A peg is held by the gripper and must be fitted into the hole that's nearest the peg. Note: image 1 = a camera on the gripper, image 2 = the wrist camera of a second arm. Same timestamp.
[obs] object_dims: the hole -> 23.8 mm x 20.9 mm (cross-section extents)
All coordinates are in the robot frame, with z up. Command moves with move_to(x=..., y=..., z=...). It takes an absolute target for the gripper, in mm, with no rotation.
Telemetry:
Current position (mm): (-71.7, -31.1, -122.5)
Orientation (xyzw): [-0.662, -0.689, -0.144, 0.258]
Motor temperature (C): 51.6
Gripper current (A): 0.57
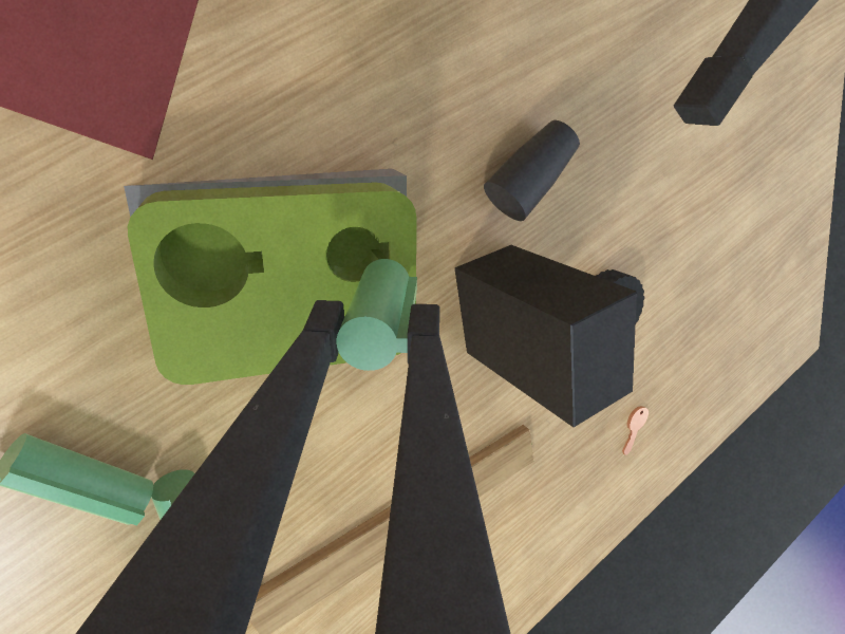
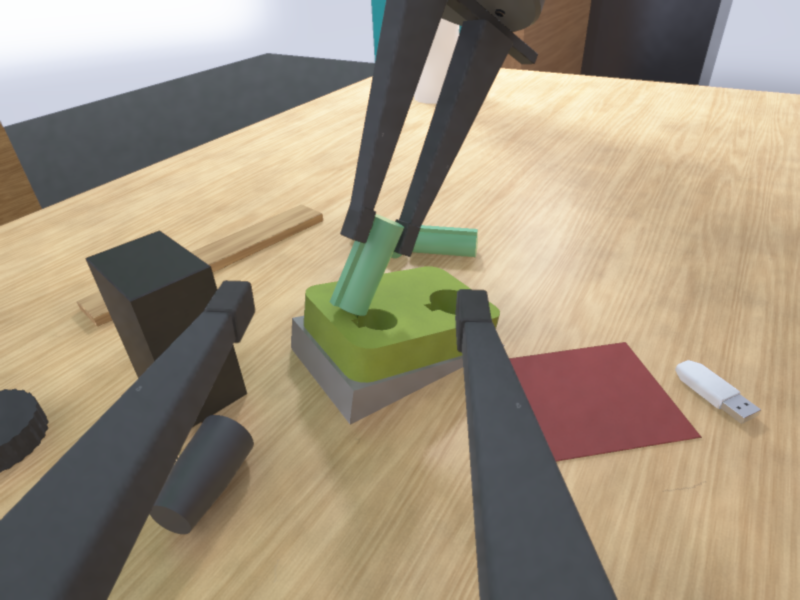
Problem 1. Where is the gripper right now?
(-71.7, -31.1, -122.5)
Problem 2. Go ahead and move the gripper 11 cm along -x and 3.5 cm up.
move_to(x=-181.7, y=-31.1, z=-87.5)
